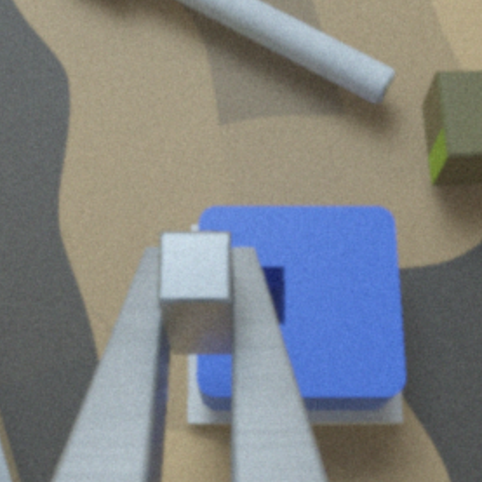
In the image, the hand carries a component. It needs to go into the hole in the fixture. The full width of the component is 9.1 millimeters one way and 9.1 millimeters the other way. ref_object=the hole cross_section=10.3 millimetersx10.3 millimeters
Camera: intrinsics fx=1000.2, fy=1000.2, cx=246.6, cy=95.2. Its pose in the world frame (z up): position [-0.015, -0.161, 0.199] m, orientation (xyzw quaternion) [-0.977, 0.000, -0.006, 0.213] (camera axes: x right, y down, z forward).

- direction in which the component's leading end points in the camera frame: [-0.01, 0.42, 0.91]
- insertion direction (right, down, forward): [-0.01, 0.42, 0.91]

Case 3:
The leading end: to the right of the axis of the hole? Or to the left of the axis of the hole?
left

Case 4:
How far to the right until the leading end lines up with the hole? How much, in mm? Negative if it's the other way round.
9

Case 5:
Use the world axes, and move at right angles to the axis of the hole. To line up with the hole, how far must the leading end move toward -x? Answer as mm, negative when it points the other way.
-9

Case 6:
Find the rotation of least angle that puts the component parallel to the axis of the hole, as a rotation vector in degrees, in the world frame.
[0, 0, 0]
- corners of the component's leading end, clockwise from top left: (177, 300), (228, 300), (228, 352), (176, 352)

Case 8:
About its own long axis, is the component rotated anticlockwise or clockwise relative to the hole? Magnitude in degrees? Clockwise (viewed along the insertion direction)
0 degrees

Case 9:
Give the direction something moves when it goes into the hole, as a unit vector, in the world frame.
[0.00, 0.00, -1.00]
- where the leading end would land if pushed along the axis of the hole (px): (206, 348)
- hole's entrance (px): (256, 295)
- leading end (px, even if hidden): (202, 326)

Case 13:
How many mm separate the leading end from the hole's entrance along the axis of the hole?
Can't tell exactly from nearly end-on: probably 13 to 33 mm. A look from the side would settle it.
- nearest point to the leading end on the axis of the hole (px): (258, 267)

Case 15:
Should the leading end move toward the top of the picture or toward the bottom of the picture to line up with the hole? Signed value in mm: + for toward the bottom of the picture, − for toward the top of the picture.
-9
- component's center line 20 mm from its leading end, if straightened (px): (198, 296)

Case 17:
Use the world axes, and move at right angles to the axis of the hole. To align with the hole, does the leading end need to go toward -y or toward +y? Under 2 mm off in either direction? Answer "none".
+y
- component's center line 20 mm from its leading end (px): (198, 296)

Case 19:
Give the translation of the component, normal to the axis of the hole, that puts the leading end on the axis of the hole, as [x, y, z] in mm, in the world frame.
[8.8, 9.4, 0.0]
